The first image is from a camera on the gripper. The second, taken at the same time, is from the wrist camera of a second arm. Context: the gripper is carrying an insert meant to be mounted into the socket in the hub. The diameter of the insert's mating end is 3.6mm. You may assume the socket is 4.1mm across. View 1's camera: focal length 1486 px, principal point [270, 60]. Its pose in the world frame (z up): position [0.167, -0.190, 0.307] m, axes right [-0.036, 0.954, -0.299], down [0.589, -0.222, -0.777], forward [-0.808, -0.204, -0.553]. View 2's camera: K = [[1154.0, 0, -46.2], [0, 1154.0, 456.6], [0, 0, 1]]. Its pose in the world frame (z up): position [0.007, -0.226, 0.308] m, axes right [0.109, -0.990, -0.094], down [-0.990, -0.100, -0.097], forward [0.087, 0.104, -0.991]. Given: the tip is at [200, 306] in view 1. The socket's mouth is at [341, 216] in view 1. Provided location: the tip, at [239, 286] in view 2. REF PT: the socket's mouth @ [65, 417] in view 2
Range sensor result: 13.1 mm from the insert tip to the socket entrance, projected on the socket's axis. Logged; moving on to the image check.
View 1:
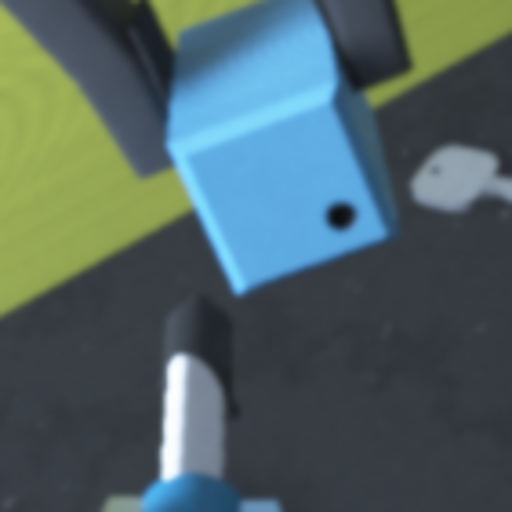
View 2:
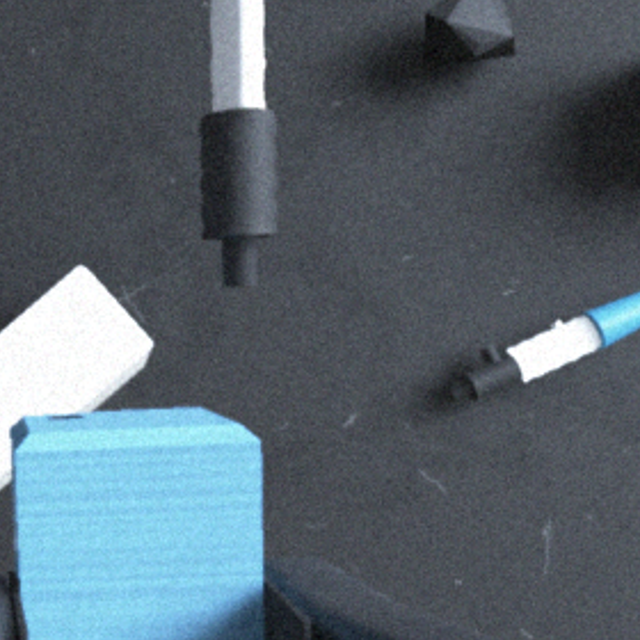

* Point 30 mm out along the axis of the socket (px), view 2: [55, 133]
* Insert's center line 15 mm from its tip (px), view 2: [237, 140]
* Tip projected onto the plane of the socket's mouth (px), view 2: [242, 411]
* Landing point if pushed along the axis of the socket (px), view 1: [202, 253]

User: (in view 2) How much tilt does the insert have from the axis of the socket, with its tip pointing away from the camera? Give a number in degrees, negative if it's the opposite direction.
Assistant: 0

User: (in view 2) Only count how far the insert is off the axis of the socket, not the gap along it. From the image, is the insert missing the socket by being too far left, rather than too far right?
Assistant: No

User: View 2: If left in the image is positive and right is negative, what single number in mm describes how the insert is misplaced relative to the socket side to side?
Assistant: -19 mm
